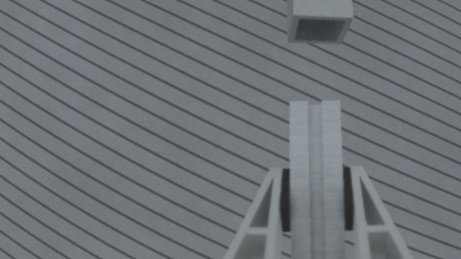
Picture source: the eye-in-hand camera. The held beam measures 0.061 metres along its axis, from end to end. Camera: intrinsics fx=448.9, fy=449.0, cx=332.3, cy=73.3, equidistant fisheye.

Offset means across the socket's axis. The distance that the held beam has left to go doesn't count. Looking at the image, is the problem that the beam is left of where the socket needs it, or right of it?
It's left of it.

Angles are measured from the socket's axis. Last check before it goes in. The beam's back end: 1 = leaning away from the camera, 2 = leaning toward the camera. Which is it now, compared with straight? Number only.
1

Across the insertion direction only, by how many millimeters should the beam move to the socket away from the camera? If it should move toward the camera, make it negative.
+2.0 mm
